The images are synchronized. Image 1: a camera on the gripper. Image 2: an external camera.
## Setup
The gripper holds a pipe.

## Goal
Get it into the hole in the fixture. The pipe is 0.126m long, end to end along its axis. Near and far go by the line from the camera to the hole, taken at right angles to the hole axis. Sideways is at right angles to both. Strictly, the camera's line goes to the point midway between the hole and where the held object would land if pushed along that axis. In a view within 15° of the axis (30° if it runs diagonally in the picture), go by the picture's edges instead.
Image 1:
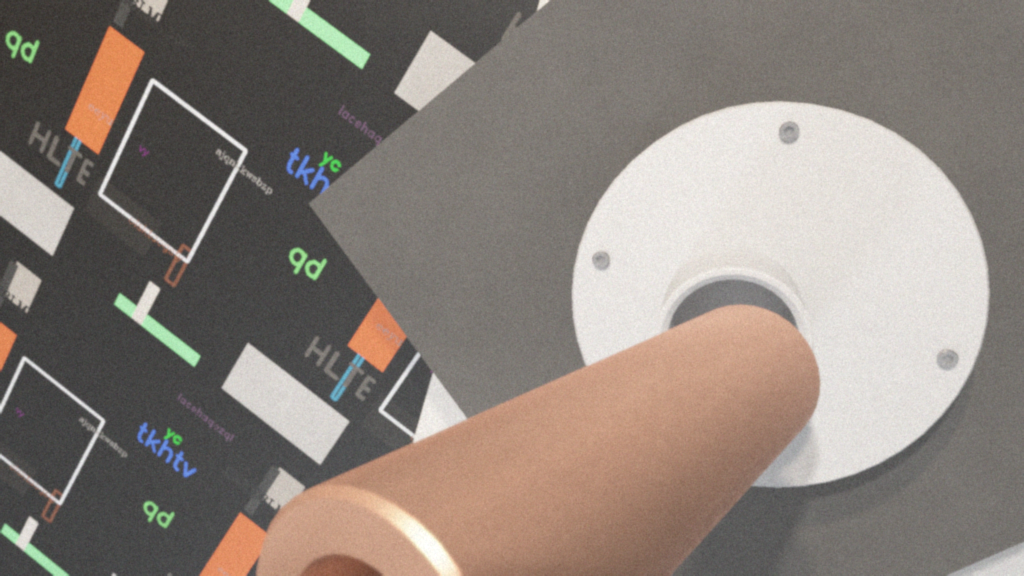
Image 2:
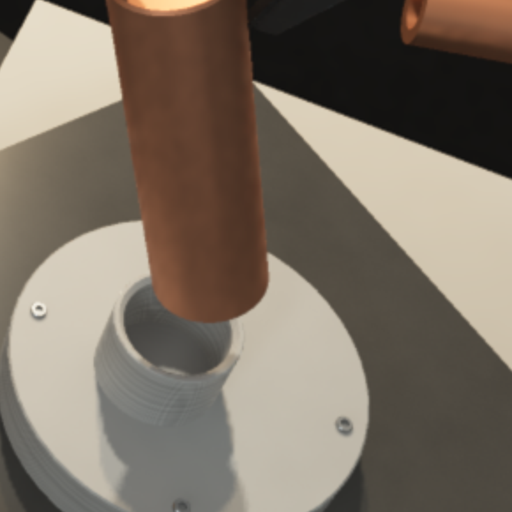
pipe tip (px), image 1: (743, 377)
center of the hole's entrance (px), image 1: (732, 343)
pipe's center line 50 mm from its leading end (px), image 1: (657, 438)
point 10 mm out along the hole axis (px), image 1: (732, 355)
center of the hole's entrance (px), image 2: (179, 324)
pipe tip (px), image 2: (209, 277)
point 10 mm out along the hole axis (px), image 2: (187, 307)
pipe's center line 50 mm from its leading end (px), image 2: (196, 167)
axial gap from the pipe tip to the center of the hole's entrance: 27.2 mm
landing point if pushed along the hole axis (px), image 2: (186, 323)
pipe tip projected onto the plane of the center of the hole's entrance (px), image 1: (741, 342)
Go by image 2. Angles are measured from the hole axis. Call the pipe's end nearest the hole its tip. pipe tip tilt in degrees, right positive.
19
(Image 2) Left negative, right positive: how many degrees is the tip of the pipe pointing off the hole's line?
19°
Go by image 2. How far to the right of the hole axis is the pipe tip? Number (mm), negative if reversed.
1.9
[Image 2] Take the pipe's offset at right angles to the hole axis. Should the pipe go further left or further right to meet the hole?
left
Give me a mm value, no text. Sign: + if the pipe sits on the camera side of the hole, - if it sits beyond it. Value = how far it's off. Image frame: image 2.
-1.4
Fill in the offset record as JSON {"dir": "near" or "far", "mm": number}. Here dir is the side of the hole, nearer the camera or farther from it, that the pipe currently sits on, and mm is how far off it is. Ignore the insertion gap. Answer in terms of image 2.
{"dir": "far", "mm": 1.4}
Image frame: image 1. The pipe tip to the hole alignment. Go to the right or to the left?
left
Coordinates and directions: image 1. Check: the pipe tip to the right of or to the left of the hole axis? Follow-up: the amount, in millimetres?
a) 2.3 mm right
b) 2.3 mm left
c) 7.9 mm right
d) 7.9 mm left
a
